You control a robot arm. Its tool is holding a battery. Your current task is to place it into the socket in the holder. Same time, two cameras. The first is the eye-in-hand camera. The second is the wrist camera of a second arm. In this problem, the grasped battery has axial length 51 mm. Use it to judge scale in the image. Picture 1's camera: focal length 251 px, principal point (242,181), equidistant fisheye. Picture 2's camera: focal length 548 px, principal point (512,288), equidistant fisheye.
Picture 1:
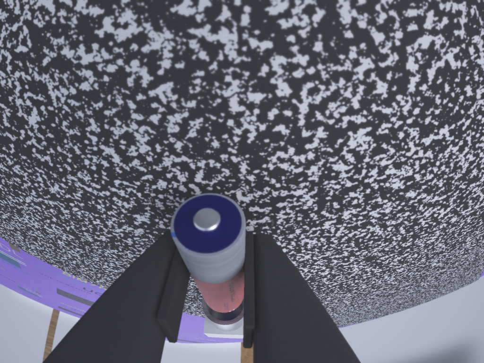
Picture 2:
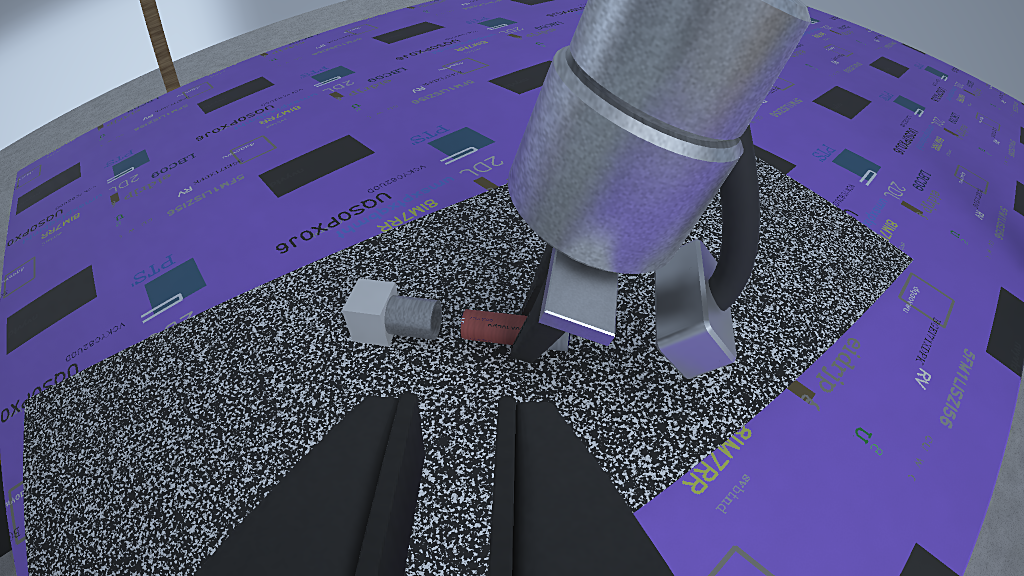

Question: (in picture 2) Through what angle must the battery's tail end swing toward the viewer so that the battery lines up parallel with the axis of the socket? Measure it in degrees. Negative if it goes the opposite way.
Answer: 0

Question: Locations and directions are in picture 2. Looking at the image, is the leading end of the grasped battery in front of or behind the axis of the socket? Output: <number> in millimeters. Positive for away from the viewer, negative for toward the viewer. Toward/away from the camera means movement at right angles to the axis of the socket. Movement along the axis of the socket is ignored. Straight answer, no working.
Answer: 0
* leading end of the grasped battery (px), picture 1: (223,293)
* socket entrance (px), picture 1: (225,302)
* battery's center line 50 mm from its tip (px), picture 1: (207,221)
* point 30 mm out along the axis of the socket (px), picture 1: (219,280)
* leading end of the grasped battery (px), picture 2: (463,324)
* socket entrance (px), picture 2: (436,320)
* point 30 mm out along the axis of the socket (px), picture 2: (497,327)
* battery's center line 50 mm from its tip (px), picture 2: (569,336)
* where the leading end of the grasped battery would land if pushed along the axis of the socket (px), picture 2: (436,320)
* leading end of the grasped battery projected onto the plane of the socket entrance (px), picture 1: (225,302)
